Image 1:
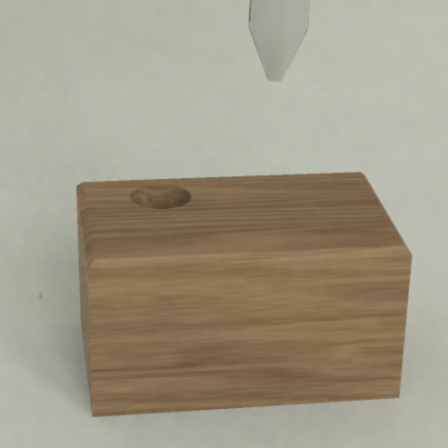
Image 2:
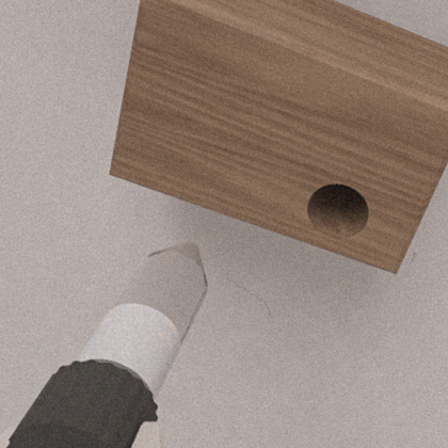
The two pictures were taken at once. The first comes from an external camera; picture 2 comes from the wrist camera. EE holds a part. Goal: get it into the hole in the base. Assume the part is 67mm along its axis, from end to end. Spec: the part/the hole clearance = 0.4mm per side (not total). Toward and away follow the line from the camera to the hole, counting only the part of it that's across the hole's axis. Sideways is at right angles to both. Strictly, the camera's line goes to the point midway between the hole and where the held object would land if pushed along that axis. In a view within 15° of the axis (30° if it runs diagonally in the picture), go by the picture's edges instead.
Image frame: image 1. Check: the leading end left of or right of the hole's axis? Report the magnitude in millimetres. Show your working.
Leading end at (274, 79), hole at (160, 196)
Gap along the axis ≈ 28.9 mm
Pushed straight in, it lands at (270, 183)
Its miss has a component of 109.6 px right
Scale that way ≈ 3.82 px/mm
Offset = 109.6 / 3.82 = 28.7 mm
So: right, 28.7 mm

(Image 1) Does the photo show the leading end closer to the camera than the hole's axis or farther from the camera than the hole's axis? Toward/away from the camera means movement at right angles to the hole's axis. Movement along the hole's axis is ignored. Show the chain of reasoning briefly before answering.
Image 1: leading end at (274, 79), hole at (160, 196)
Image 2: leading end at (190, 248), hole at (338, 211)
Let g be the gap along the axis, d the offset away from image 1's camera, and s the offset to the right in image 1
s ≈ 28.7 mm
In image 1 it looks 30.0 mm out along the axis: 0.92 g + 0.4 d - 0.02 s = 30.0
In image 2 it looks 15.6 mm out along the axis: 0.49 g + 0.84 d - 0.24 s = 15.6
Solving: g = 28.9 mm, d = 9.9 mm
So: farther
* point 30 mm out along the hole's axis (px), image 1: (160, 85)
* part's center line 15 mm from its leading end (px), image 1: (278, 21)
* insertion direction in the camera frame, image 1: [-0.03, 0.88, 0.48]
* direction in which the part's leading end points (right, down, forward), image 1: [-0.06, 0.88, 0.48]
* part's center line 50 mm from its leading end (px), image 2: (108, 394)
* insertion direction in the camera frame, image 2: [0.04, -0.59, 0.81]
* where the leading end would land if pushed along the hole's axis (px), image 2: (219, 189)

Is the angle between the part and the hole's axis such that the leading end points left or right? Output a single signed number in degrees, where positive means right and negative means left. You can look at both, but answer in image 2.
2
